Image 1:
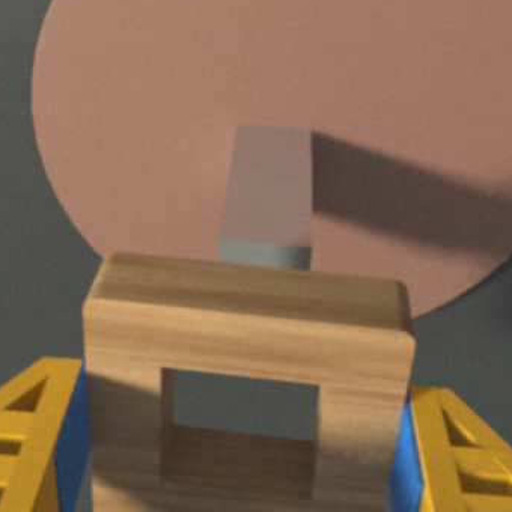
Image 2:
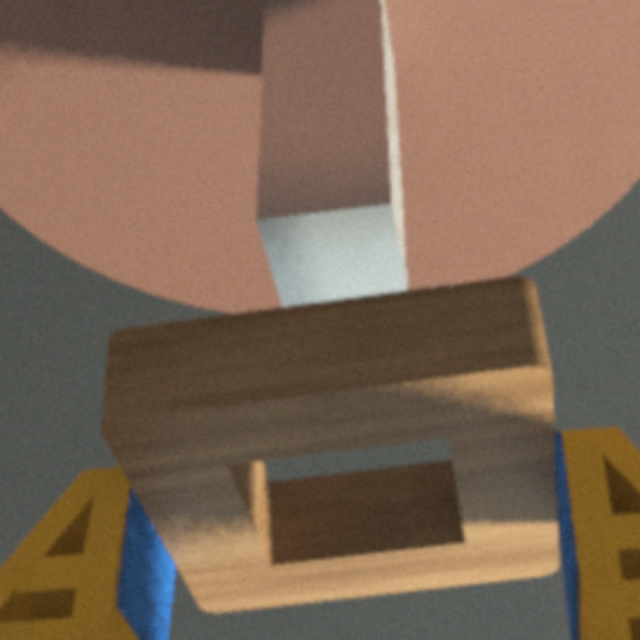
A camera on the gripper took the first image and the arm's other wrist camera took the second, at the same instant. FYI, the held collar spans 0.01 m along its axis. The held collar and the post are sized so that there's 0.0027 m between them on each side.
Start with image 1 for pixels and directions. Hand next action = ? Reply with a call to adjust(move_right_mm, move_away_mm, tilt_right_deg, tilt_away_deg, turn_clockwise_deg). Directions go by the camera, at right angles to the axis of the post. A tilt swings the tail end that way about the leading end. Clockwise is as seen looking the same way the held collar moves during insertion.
adjust(1.2, -0.1, 2, 1, 0)
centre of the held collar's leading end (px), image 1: (246, 379)
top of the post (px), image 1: (262, 280)
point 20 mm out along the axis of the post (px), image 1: (256, 368)
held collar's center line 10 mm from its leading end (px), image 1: (239, 434)
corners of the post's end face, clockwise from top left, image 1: (218, 239), (312, 247), (304, 320), (215, 312)
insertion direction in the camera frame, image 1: [0.09, -0.48, 0.88]
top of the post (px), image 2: (334, 257)
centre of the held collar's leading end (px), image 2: (348, 419)
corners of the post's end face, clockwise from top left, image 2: (255, 220), (392, 204), (407, 292), (282, 306)
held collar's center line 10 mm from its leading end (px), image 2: (353, 504)
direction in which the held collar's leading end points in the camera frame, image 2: [-0.05, -0.79, 0.61]
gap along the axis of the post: 22 mm
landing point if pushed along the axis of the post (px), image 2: (344, 255)
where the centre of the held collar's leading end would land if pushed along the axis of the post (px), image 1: (255, 280)
